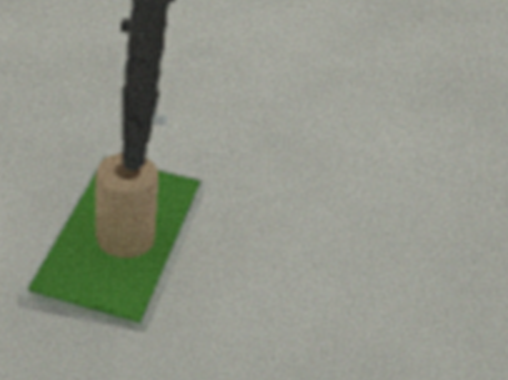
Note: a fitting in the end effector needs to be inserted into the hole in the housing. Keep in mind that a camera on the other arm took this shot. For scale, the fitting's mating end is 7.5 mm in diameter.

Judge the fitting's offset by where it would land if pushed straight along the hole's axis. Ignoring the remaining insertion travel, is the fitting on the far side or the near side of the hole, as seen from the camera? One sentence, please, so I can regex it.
It is on the near side.
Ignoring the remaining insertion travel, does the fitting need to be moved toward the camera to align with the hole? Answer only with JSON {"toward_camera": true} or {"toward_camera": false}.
{"toward_camera": false}
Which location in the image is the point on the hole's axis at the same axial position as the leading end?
(128, 143)
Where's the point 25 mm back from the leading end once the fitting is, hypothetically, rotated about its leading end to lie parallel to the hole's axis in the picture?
(135, 94)
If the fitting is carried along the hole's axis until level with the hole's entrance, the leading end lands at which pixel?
(132, 191)
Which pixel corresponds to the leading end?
(133, 164)
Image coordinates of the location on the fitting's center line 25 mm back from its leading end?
(140, 94)
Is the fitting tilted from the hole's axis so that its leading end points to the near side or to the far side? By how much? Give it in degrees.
0 degrees
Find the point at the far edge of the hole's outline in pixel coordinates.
(127, 162)
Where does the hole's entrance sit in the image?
(127, 170)
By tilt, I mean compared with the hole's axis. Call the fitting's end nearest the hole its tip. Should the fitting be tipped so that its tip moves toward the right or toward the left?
Its tip should move toward the right.
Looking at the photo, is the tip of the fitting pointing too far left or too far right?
It's pointing too far left.
